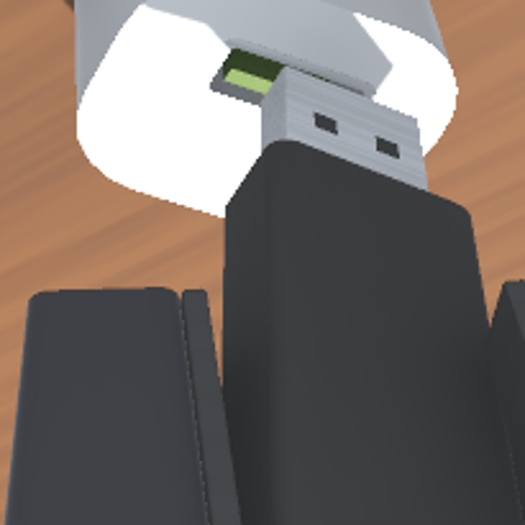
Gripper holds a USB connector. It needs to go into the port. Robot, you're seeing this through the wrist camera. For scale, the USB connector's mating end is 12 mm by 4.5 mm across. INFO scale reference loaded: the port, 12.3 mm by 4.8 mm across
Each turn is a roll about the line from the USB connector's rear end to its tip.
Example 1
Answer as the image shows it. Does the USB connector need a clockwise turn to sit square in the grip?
no

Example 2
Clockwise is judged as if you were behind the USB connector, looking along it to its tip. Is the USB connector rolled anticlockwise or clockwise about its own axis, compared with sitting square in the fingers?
clockwise
